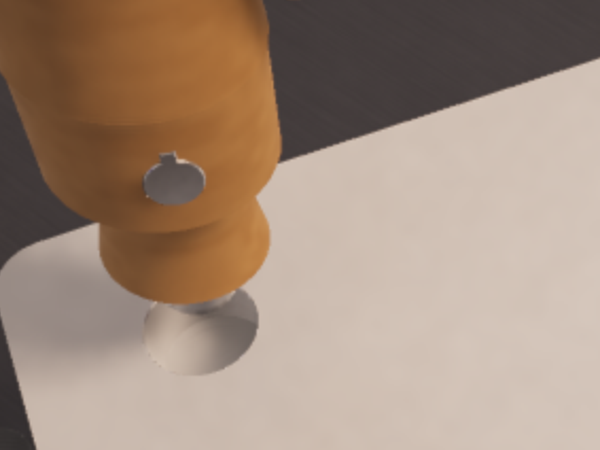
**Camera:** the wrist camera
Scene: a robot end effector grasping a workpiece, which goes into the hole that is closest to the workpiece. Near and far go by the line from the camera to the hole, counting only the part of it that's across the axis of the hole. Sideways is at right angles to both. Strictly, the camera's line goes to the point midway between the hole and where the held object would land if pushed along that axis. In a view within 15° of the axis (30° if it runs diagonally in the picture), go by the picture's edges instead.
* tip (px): x=198, y=287
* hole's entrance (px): x=200, y=325
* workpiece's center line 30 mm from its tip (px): x=136, y=44
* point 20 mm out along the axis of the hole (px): x=136, y=206
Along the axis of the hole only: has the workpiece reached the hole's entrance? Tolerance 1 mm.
no
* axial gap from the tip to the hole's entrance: 6.5 mm
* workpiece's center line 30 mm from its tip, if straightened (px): x=85, y=68
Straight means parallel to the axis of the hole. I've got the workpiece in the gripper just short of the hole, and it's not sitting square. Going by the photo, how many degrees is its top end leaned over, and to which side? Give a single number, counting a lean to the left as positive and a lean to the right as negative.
-8°
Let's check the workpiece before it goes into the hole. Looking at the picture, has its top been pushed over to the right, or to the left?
Right
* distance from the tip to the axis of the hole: 1.6 mm
